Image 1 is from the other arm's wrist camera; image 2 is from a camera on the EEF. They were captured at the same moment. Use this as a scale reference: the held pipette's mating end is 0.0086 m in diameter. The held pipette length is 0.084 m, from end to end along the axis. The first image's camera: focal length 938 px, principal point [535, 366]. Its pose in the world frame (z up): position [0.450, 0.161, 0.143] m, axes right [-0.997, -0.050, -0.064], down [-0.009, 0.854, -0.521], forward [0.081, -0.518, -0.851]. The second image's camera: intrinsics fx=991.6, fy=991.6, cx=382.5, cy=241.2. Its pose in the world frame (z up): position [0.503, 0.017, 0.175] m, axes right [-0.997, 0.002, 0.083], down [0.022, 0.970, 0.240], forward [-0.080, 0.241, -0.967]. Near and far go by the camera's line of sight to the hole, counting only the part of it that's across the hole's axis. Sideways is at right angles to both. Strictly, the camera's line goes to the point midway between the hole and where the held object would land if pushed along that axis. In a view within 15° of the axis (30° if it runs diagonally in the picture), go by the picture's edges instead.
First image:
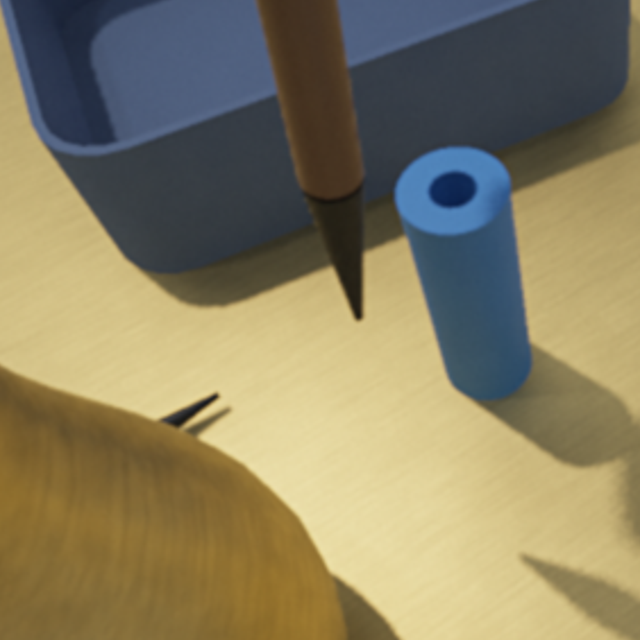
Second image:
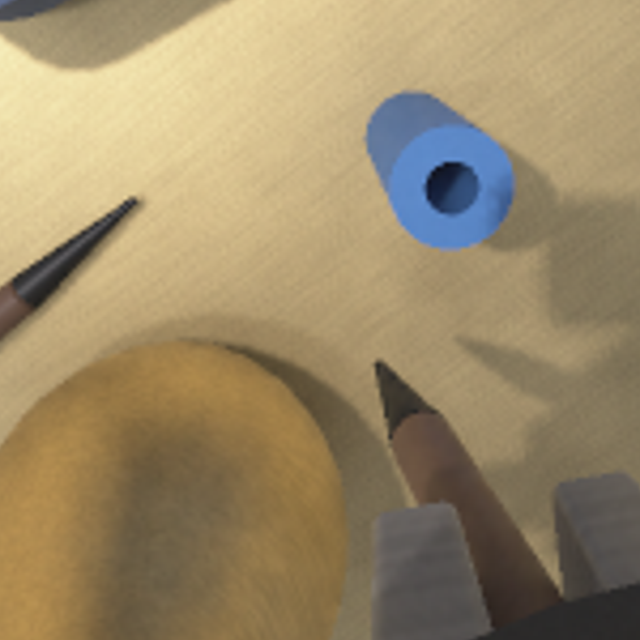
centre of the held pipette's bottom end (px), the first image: [358, 317]
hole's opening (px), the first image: [452, 189]
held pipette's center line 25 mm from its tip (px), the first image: [338, 212]
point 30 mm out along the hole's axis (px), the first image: [425, 55]
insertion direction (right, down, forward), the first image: [0.06, 0.52, 0.85]
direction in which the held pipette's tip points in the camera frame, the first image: [-0.04, 0.54, 0.84]
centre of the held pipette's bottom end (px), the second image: [378, 364]
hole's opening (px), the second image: [452, 188]
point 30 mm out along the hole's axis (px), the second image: [485, 230]
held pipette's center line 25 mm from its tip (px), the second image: [411, 421]
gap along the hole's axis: 2 mm
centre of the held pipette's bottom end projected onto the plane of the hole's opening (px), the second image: [377, 360]
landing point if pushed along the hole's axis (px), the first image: [361, 324]

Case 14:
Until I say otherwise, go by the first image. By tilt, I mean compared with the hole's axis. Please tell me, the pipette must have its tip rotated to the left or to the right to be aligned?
To the right.

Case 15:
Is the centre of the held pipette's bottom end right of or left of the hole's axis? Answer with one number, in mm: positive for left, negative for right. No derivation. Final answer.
21

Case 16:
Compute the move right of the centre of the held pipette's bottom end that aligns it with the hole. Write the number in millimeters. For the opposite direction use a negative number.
21

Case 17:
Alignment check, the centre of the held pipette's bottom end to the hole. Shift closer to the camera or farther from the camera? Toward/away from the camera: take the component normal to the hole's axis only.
farther

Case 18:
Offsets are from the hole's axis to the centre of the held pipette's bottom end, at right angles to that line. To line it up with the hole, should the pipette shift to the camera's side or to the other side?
the other side
